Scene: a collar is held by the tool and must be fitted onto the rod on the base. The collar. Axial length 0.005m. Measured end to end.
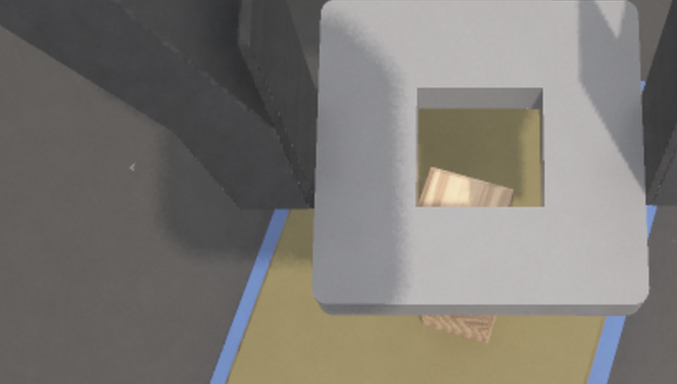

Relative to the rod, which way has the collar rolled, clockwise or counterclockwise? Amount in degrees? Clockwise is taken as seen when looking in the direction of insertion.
Counterclockwise, 17°
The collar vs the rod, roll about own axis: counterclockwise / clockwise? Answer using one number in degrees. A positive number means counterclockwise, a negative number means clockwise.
17
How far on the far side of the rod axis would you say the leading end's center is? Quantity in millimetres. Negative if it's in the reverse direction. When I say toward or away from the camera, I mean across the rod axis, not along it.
-9
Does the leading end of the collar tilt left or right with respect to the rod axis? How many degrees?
Left, 2°
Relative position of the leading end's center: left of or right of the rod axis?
Right
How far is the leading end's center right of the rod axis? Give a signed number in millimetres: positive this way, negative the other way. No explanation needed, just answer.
3
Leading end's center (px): (479, 165)
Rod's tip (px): (459, 214)
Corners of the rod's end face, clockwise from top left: (434, 170), (506, 190), (484, 259), (411, 238)
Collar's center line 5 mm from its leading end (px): (480, 148)
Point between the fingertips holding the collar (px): (479, 157)
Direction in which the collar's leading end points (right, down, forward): [0.00, 0.19, 0.98]
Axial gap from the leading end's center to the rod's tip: 37 mm
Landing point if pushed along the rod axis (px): (480, 261)
